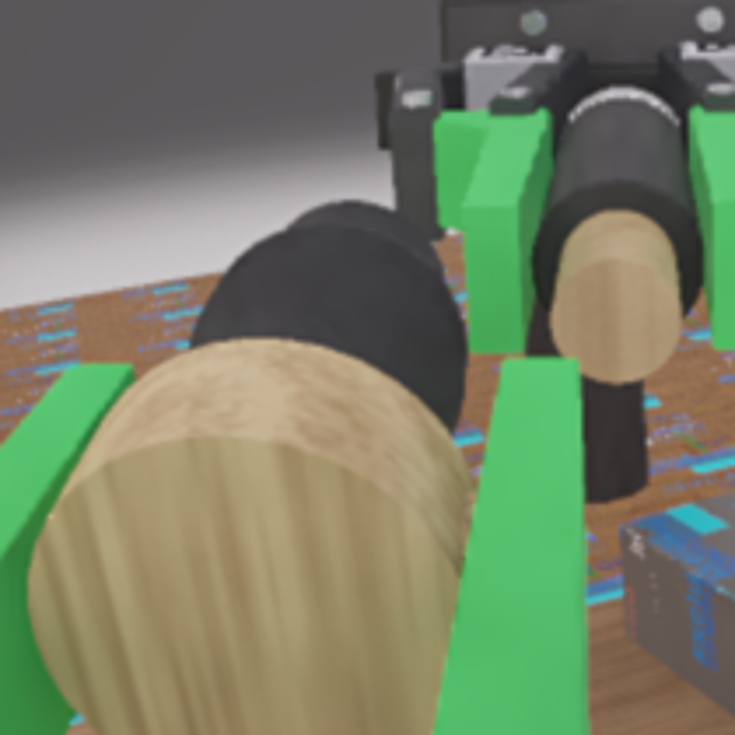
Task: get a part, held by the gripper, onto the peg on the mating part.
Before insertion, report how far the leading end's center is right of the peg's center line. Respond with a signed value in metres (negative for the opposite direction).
-0.0275
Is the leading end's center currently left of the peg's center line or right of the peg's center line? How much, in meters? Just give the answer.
left, 0.0275 m
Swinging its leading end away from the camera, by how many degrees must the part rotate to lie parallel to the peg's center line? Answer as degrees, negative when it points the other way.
3
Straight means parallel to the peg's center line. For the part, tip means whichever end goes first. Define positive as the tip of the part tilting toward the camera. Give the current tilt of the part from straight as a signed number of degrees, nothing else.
3
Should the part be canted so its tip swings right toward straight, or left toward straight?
Right
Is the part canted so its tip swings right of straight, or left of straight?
Left
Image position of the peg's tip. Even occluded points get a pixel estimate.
[616, 322]
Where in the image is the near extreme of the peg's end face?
[638, 263]
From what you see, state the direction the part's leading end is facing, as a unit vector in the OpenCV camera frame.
[-0.07, -0.43, 0.90]
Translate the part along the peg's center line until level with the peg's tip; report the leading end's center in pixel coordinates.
[356, 283]
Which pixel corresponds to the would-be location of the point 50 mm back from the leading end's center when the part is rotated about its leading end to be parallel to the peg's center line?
[222, 495]
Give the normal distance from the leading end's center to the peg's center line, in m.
0.0280 m
